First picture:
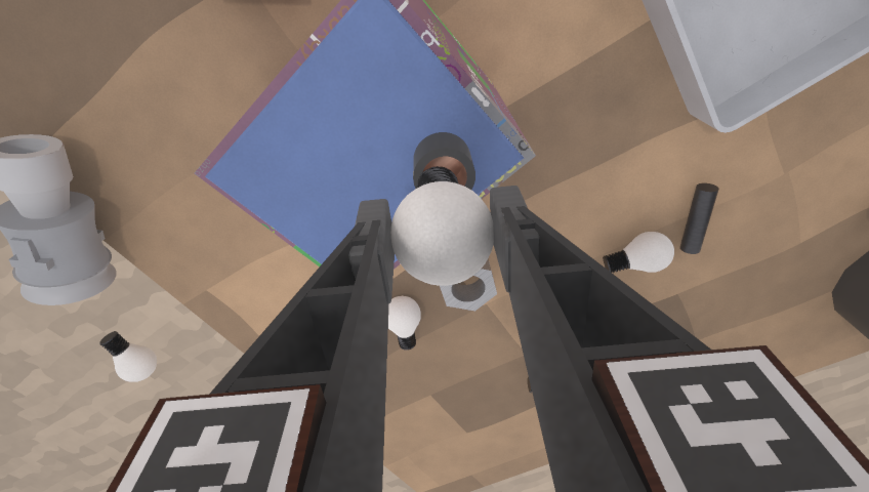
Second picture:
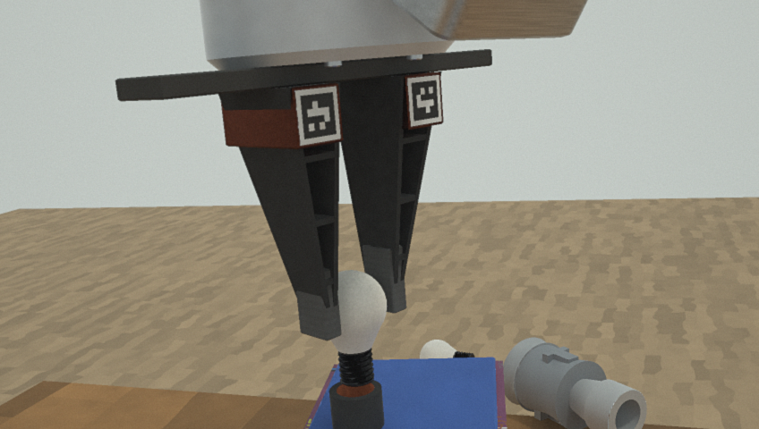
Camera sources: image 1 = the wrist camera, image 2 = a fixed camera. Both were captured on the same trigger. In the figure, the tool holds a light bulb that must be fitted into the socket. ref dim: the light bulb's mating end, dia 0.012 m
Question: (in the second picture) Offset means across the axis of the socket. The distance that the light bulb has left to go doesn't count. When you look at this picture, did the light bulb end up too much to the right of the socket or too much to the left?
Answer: right
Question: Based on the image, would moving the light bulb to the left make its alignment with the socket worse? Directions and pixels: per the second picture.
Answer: No
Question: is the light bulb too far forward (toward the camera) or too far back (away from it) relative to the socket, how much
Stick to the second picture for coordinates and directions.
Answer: too far back, 2.1 mm
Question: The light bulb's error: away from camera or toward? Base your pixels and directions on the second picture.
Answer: Away from the camera.
